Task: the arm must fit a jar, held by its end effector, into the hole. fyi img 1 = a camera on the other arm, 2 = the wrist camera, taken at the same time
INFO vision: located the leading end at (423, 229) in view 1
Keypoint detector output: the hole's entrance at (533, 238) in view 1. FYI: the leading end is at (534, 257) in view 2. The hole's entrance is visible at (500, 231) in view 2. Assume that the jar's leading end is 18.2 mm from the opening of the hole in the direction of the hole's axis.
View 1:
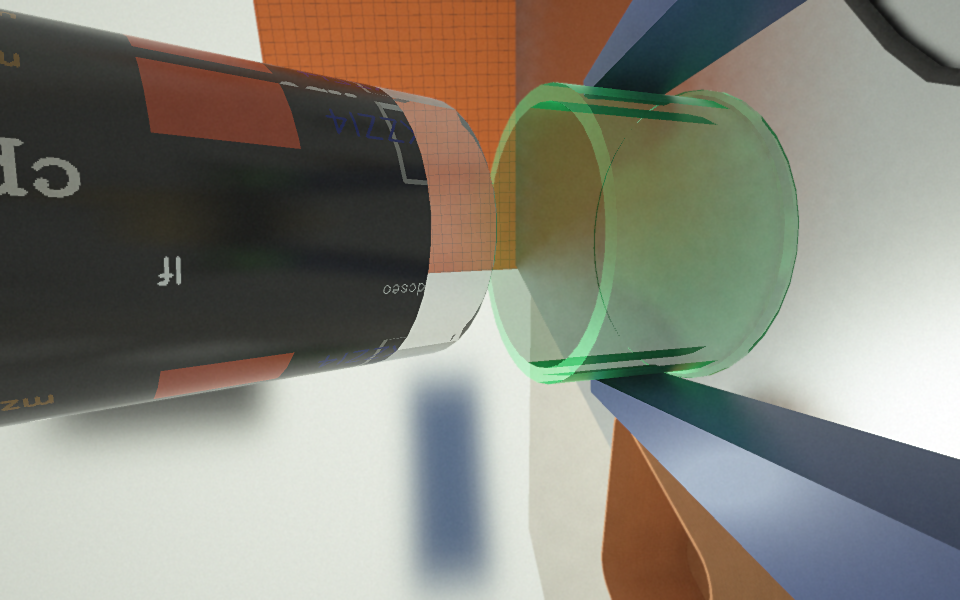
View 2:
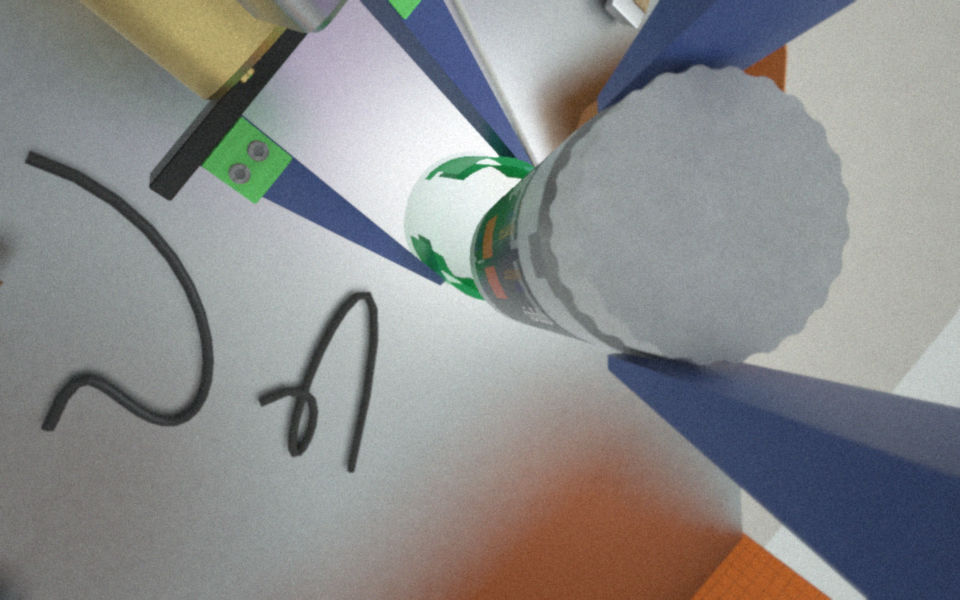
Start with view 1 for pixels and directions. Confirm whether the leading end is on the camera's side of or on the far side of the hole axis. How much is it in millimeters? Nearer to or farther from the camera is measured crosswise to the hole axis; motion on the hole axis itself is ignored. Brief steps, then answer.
View 1: leading end at (423, 229), hole at (533, 238)
View 2: leading end at (534, 257), hole at (500, 231)
Let g be the gap along the axis, d the offset away from view 1's camera, and s the offset downward in view 1
s ≈ -1.4 mm
In view 1 it looks 19.4 mm out along the axis: 0.9 g + 0.43 d = 19.4
In view 2 it looks 13.1 mm out along the axis: 0.45 g + 0.79 d + 0.42 s = 13.1
Solving: g = 18.2 mm, d = 6.9 mm
Final answer: 6.9 mm to the far side
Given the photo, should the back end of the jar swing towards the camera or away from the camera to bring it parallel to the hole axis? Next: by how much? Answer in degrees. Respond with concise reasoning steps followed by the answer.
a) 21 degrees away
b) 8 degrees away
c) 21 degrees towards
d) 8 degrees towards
If it were straight, the jar would be seen about 77° from end-on
It's seen about 56° from end-on
Its back end leans 77 - 56 = 21° towards the camera, so its leading end points away from the camera
Final answer: a
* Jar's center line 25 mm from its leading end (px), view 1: (280, 227)
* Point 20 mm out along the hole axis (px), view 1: (422, 238)
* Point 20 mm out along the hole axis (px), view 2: (527, 240)
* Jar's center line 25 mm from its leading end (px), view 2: (557, 252)
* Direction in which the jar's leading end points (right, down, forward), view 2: [-0.15, -0.02, 0.99]
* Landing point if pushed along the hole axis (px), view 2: (510, 248)
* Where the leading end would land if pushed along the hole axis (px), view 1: (517, 230)
